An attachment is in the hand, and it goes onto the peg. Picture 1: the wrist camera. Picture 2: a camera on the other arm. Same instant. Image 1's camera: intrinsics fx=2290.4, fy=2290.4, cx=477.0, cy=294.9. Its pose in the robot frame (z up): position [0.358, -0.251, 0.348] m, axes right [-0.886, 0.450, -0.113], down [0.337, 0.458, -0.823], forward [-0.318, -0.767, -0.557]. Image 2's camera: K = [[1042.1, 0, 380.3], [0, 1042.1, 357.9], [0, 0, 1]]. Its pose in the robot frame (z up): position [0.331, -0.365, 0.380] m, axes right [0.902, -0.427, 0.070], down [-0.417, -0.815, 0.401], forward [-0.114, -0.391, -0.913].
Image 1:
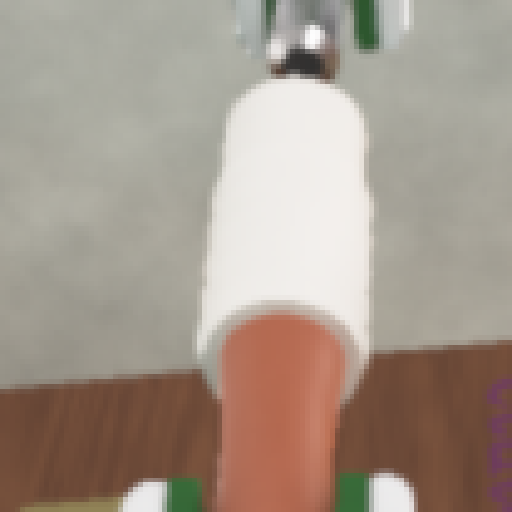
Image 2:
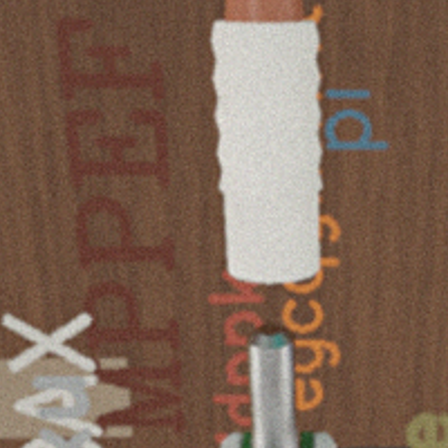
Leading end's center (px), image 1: (296, 134)
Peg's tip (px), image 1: (302, 65)
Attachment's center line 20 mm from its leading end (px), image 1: (286, 288)
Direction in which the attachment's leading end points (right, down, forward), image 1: [-0.03, -0.60, 0.80]
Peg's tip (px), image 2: (270, 329)
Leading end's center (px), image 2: (274, 270)
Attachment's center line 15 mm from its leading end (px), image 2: (269, 144)
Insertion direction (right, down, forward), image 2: [-0.02, 0.88, 0.48]
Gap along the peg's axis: 0.63 cm
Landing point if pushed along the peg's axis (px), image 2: (275, 318)
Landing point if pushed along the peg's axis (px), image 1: (301, 100)
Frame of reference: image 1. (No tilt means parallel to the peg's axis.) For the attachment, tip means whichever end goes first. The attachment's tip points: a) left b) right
a
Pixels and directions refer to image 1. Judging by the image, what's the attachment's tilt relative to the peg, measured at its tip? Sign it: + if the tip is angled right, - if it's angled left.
-2.5°
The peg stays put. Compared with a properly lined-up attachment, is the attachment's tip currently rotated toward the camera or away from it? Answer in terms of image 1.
The tip is rotated 7.5° toward the camera.
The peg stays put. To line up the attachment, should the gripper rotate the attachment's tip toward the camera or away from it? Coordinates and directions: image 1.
Rotate the tip 7.5° away from the camera.
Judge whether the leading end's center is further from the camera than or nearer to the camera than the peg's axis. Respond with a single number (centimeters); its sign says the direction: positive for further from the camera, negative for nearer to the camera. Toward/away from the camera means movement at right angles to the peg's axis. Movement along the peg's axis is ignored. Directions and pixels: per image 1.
0.31
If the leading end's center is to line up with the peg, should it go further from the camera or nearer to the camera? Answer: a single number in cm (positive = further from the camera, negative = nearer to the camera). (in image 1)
-0.31
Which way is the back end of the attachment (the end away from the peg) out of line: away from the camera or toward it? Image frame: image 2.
Away from the camera
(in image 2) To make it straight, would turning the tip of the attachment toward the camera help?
No
